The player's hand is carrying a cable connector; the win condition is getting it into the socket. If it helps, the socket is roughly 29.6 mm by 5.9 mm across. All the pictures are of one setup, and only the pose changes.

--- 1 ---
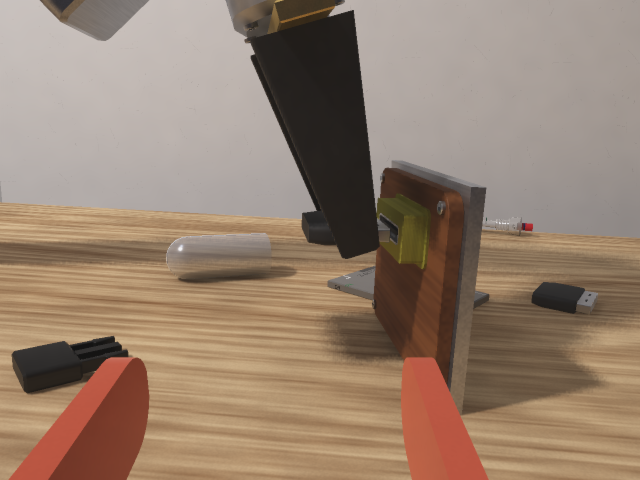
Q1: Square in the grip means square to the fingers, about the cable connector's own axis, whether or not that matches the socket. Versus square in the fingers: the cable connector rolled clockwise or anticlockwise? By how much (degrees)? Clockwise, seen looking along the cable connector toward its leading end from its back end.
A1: 0 degrees

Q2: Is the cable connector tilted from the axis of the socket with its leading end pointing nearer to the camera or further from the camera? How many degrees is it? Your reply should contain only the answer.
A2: 0 degrees

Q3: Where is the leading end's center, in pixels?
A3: (381, 227)

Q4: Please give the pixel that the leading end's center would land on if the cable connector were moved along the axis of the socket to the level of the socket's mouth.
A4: (388, 228)

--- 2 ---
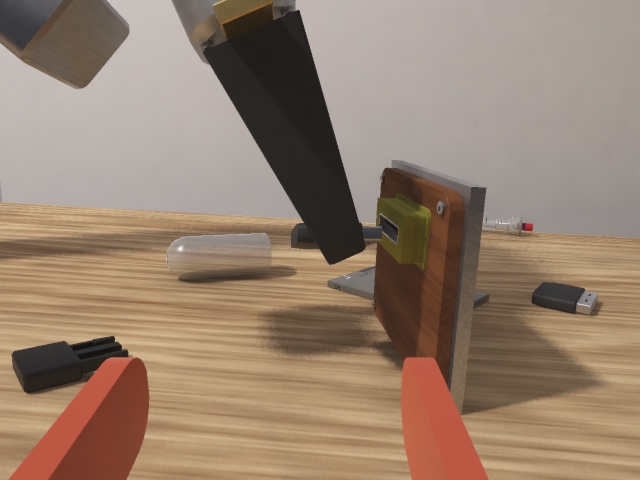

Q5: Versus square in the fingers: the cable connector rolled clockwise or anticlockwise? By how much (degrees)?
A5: anticlockwise, 10 degrees

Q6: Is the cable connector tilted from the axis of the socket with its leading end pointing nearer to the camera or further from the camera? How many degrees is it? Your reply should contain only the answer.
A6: 0 degrees

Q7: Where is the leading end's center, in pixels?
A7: (373, 237)

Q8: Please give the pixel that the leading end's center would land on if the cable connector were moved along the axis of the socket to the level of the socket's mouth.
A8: (392, 237)

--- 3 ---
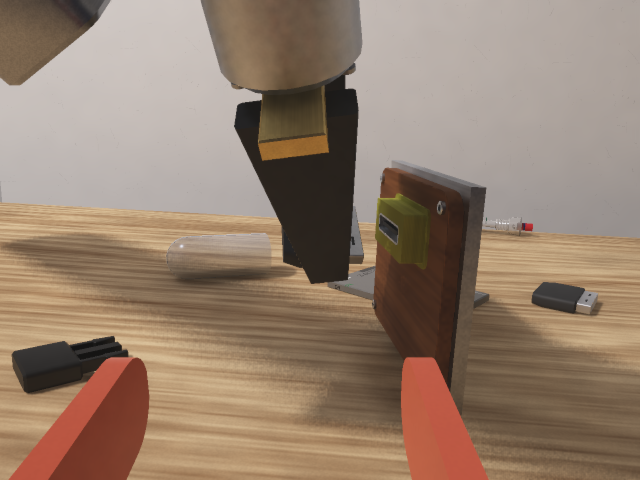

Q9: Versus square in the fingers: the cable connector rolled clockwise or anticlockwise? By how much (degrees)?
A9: 0 degrees

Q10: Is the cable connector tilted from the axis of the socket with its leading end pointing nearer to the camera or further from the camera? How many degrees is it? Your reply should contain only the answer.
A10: further, 1 degree

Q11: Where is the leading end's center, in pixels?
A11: (358, 234)

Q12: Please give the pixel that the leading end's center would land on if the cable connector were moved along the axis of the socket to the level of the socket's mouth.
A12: (386, 234)

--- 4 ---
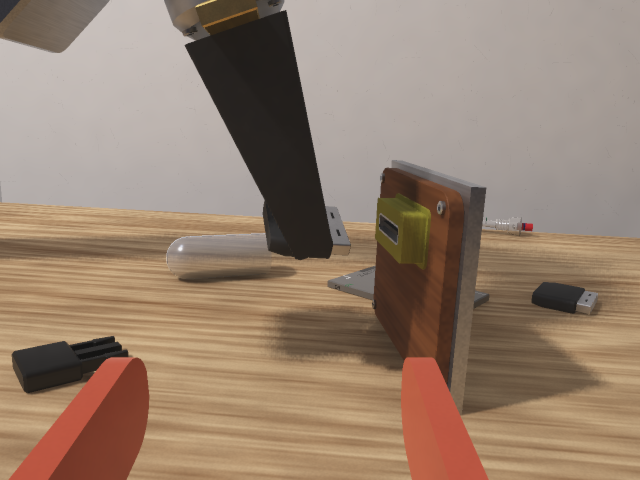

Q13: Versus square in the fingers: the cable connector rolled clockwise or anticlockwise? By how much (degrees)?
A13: clockwise, 20 degrees

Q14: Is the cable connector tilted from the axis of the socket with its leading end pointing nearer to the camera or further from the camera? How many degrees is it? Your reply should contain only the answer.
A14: further, 6 degrees

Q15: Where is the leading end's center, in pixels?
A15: (342, 230)

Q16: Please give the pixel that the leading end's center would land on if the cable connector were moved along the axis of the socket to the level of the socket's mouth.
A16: (386, 230)

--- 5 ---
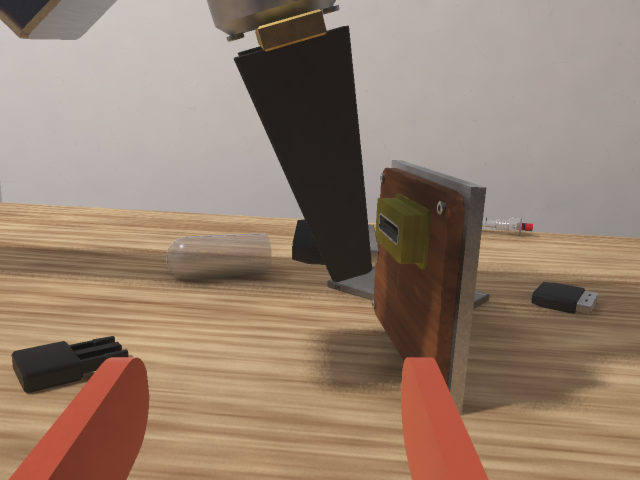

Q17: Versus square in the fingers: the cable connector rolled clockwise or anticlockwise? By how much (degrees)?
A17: 0 degrees

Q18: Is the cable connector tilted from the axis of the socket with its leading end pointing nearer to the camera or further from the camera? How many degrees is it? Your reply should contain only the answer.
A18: nearer, 8 degrees

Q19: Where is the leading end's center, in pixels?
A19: (375, 243)

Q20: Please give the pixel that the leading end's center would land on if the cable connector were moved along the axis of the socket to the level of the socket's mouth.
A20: (395, 243)

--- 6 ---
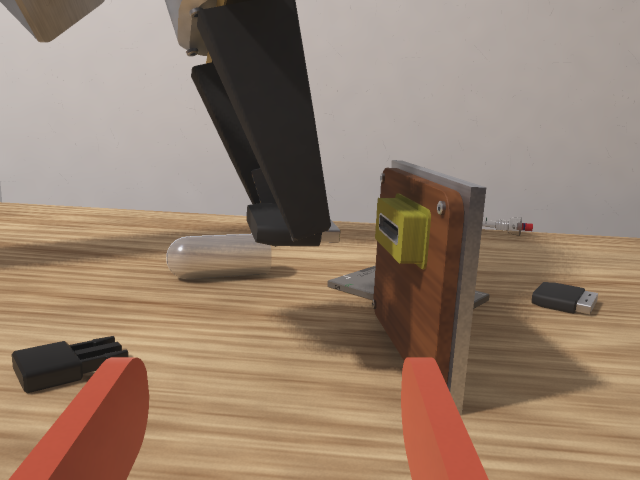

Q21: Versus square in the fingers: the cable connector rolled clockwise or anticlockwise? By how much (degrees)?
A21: clockwise, 23 degrees

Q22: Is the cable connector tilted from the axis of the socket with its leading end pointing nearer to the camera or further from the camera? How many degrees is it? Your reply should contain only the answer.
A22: further, 8 degrees

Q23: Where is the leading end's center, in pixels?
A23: (329, 224)

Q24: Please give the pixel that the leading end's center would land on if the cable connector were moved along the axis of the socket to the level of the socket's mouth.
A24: (389, 225)
